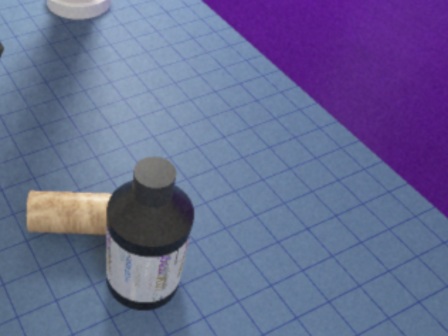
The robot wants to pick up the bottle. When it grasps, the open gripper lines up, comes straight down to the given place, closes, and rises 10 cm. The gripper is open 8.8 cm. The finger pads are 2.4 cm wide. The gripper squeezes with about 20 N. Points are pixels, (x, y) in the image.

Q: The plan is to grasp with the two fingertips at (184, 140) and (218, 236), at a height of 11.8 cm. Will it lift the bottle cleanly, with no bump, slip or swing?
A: No.
